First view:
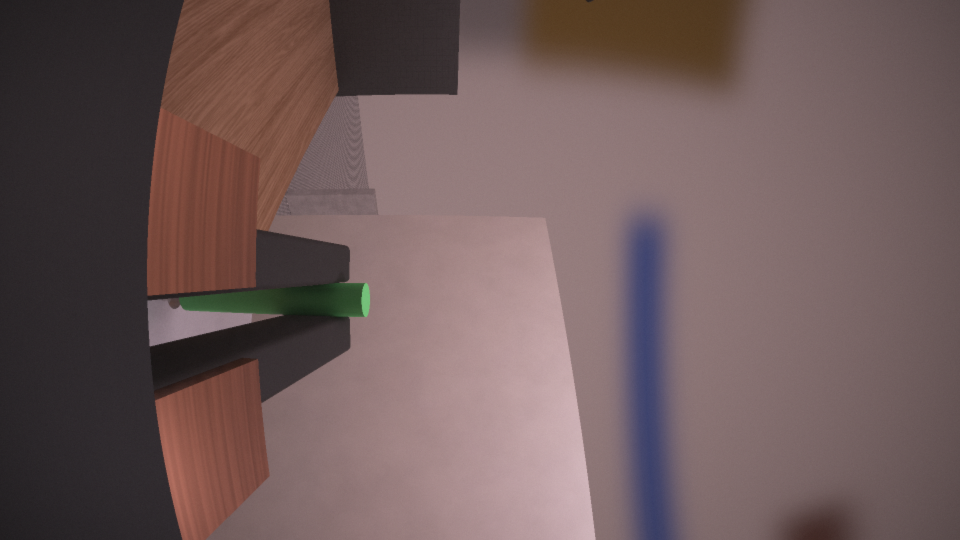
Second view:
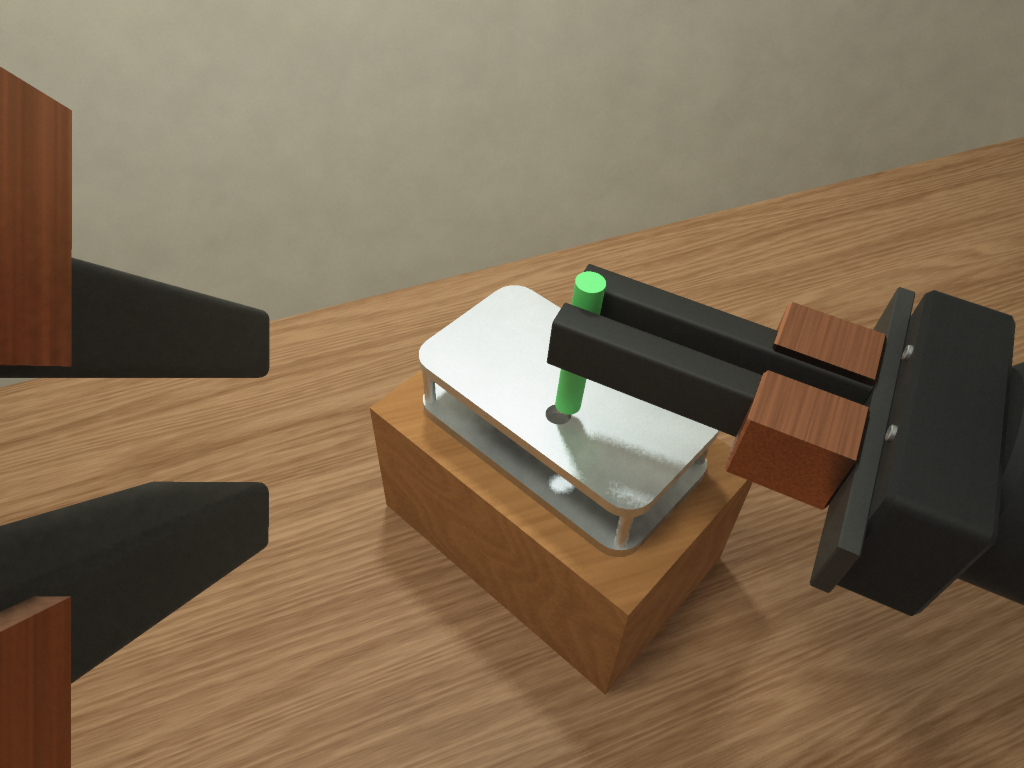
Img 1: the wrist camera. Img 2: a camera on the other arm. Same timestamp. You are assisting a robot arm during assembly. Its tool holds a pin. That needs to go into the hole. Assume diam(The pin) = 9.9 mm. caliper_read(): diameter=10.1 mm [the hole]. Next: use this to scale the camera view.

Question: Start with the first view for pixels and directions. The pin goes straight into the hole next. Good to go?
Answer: Not yet. Swing the pin's back end 3° to the far side, pivoting on its tip. Shift the pin 0.0034 m to the far side. Then push it straight in.
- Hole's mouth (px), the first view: [175, 294]
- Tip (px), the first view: [187, 295]
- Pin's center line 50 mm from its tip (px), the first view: [322, 299]
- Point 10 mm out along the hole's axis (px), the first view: [197, 295]
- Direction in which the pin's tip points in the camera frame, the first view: [-1.00, -0.01, 0.00]
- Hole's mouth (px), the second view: [558, 414]
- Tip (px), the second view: [568, 404]
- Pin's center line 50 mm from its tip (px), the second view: [585, 311]
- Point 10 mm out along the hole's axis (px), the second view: [560, 397]
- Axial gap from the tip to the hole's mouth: 0.0078 m
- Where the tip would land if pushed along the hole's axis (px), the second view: [566, 417]
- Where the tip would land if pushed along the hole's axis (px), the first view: [169, 294]
